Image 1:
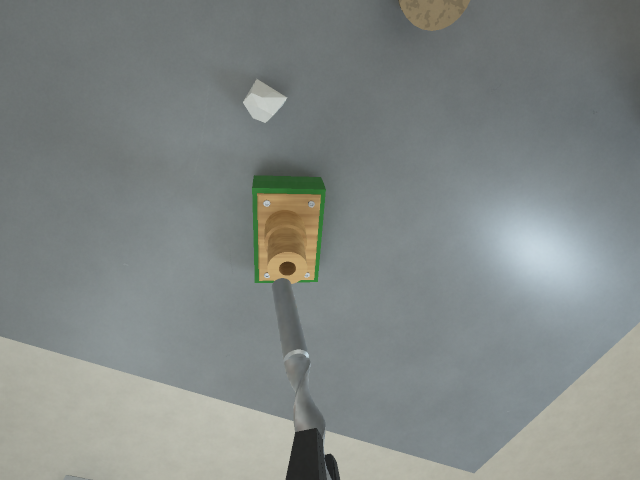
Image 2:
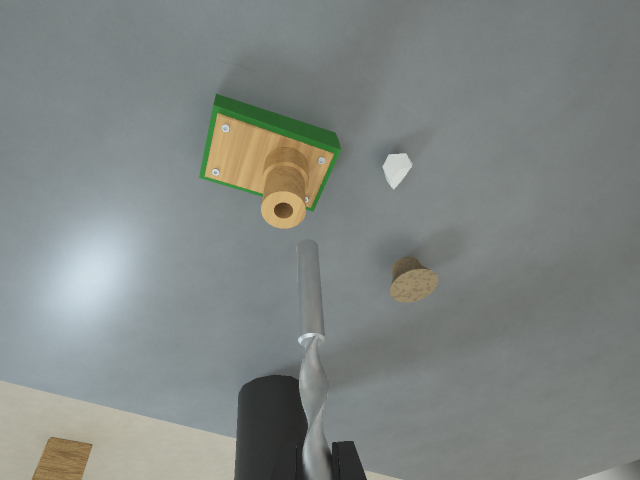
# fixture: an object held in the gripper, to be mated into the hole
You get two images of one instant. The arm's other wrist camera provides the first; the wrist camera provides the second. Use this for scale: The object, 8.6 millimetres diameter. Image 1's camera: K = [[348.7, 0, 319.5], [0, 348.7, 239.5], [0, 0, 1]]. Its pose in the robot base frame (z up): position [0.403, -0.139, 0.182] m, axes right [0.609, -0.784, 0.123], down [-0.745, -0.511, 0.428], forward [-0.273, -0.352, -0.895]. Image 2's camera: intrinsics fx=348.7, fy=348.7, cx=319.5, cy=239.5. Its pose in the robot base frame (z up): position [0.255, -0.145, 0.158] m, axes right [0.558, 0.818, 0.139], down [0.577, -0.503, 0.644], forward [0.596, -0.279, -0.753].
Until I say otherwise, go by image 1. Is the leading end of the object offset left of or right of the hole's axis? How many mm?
Left, 3 mm

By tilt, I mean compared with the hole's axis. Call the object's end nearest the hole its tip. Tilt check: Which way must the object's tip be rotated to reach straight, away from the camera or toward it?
The tip must be rotated 3° toward the camera.

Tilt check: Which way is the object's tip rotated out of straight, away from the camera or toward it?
The tip is rotated 3° away from the camera.

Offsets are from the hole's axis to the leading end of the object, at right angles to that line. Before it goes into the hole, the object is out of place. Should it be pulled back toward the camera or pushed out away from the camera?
Pushed out

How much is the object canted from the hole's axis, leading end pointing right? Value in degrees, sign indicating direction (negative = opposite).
-6

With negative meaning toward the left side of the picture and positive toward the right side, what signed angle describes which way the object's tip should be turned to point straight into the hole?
+6°
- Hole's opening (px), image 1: (287, 268)
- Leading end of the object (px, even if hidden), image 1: (281, 285)
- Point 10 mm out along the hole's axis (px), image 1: (288, 280)
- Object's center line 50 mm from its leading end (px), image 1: (300, 378)
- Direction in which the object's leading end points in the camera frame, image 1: [-0.21, -0.47, 0.86]
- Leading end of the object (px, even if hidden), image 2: (307, 245)
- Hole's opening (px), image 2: (283, 210)
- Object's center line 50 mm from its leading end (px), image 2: (312, 363)
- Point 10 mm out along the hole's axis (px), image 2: (282, 223)
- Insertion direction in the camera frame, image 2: [-0.05, -0.62, 0.78]
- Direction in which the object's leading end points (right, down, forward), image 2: [-0.06, -0.70, 0.71]
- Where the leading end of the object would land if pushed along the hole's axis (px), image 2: (306, 209)
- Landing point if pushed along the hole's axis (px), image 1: (280, 252)

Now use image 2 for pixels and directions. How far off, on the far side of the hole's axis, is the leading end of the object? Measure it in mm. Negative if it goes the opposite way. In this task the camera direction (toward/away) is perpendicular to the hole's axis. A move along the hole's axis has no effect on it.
-1

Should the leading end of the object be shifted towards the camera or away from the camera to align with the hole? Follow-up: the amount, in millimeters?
Away, 1 mm
